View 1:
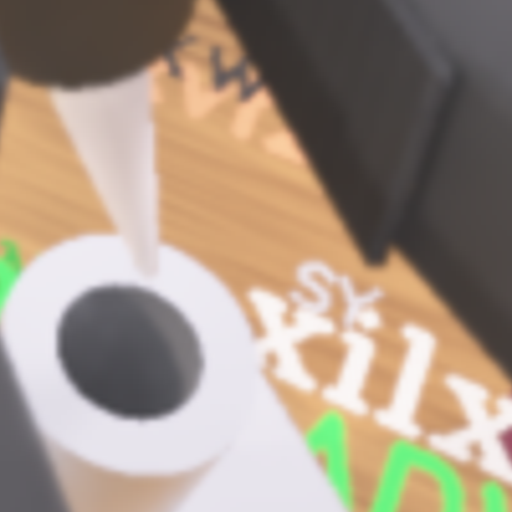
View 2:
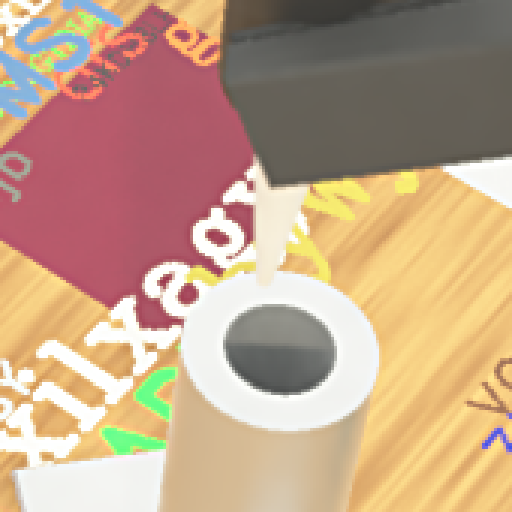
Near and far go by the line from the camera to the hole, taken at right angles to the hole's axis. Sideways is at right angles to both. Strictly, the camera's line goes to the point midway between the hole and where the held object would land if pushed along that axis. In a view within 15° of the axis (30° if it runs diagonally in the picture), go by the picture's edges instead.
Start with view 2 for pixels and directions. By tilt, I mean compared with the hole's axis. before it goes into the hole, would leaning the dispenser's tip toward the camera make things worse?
no
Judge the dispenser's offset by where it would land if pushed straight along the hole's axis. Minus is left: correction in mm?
3 mm
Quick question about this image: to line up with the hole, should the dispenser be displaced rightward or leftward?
It should be displaced rightward.
